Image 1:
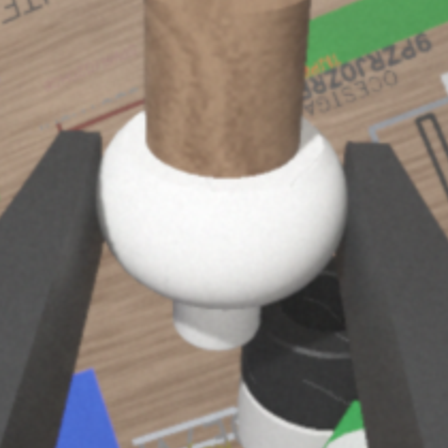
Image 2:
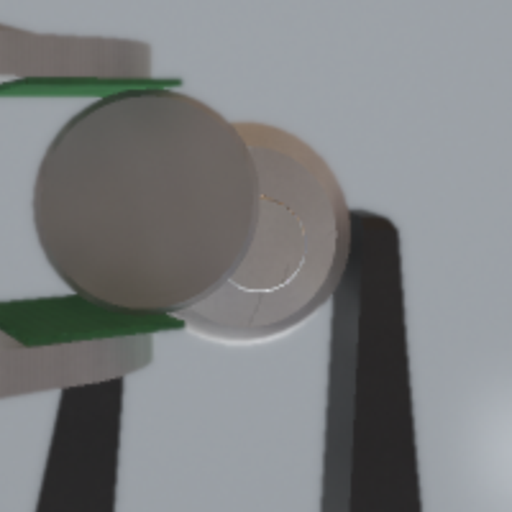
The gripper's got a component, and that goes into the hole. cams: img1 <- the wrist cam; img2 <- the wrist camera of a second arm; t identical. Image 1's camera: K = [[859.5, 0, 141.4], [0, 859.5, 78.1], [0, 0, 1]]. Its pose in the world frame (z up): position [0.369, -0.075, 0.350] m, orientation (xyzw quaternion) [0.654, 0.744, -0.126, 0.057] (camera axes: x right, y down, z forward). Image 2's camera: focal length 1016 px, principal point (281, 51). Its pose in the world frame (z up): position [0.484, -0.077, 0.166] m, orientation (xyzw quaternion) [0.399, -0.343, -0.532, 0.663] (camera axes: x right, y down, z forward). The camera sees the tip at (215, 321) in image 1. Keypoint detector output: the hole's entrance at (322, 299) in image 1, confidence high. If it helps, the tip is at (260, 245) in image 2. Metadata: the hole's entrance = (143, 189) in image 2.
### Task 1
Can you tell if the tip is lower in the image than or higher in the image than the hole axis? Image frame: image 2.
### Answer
lower
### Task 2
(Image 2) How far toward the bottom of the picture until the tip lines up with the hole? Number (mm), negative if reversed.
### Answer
-6.5
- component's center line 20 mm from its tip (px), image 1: (220, 187)
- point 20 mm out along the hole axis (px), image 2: (139, 182)
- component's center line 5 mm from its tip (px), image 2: (255, 240)
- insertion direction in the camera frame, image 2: [0.15, -0.09, -0.98]
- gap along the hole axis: 0.1 mm
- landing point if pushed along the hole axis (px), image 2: (260, 245)
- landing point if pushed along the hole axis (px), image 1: (215, 322)
